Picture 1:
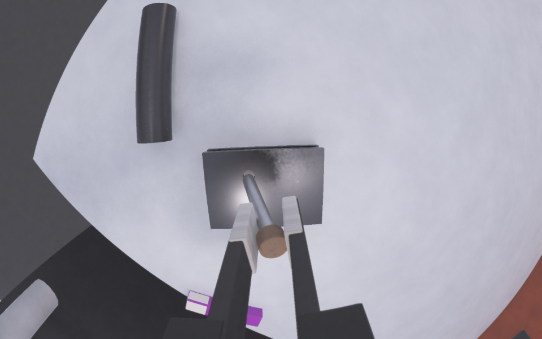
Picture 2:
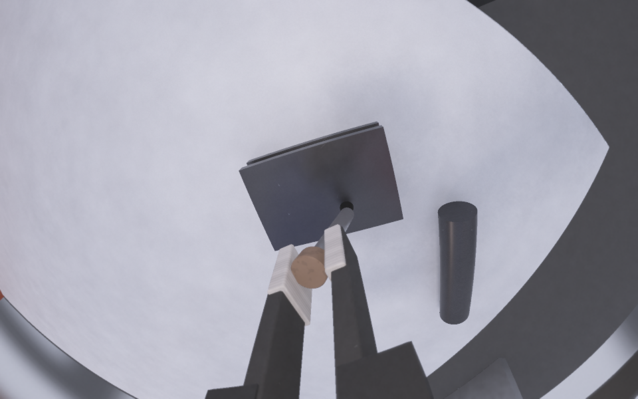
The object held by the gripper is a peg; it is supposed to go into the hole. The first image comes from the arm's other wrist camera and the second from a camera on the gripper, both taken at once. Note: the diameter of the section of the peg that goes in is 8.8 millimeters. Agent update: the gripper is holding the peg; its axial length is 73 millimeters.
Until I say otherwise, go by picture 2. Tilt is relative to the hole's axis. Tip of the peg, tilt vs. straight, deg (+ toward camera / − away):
-10°

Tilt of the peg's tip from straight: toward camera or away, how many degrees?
Away, 10°

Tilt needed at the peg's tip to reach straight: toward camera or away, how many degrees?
Toward, 10°

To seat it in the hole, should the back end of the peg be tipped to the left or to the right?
right

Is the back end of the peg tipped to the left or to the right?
left
